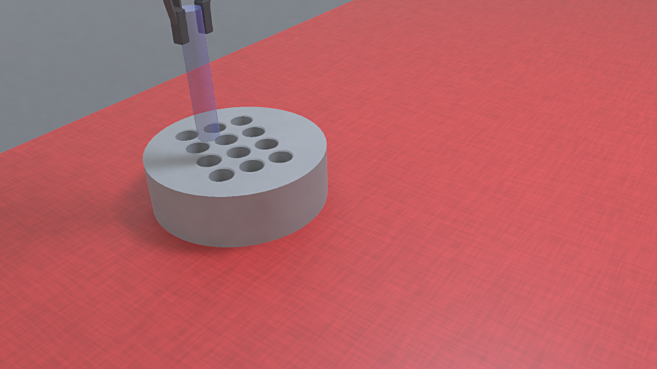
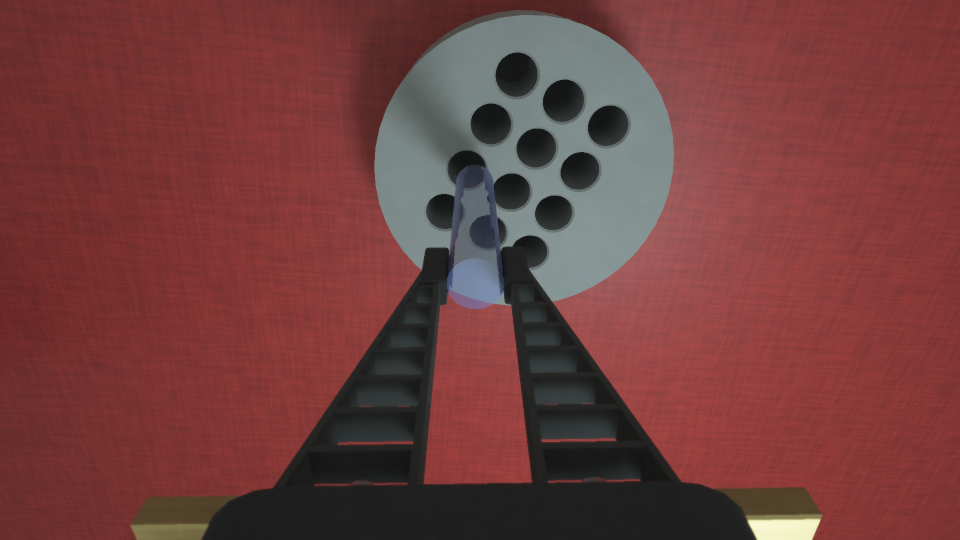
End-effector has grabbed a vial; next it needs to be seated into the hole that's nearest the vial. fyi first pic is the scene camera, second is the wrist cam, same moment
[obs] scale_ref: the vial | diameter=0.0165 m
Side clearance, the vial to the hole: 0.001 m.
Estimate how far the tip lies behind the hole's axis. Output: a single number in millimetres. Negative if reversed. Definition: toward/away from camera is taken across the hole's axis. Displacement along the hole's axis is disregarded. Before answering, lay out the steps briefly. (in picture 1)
Picture 1: tip at [209, 137], hole at [208, 160]
Picture 2: tip at [474, 182], hole at [466, 170]
Let g be the gap along the axis, d the offset away from picture 1's camera, and s the offset to the right in picture 1
s ≈ 2.5 mm
In picture 1 it looks 16.7 mm out along the axis: 0.87 g + 0.49 d = 16.7
In picture 2 it looks 5.2 mm out along the axis: 0.3 g - 0.7 d + 0.65 s = 5.2
Solving: g = 17.8 mm, d = 2.5 mm
=> 2.5
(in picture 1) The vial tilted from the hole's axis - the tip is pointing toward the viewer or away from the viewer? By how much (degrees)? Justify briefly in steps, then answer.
If it were straight, the vial would be seen about 62° from end-on
It's seen about 63° from end-on
Its back end leans 63 - 62 = 1° away from the viewer, so its tip points toward the viewer
=> toward, 1°
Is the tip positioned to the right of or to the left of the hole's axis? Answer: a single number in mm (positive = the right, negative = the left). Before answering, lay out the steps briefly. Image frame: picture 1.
Tip at [209, 137], hole at [208, 160]
Gap along the axis ≈ 17.8 mm
Pushed straight in, it lands at [212, 157]
Its miss has a component of 3.4 px to the right
Scale that way ≈ 1.35 px/mm
Offset = 3.4 / 1.35 = 2.5 mm
=> 2.5
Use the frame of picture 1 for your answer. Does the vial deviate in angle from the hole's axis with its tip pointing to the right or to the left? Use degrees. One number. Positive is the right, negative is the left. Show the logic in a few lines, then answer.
Tip at [209, 137]
50 mm back along its center line: [198, 73]
If it were straight, that would be at [200, 73]
The difference has a component of 1.2 px to the left
At about 1.46 px/mm, that's 1.2 / 1.46 = 0.8 mm
Its back end leans asin(0.8 / 50) = 1° that way, so its tip points to the right
=> 1
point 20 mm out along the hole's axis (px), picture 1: [205, 136]
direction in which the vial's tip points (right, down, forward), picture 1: [0.04, 0.84, 0.53]
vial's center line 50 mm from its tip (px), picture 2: [475, 224]
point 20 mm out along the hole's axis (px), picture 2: [466, 184]
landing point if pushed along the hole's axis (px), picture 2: [474, 170]
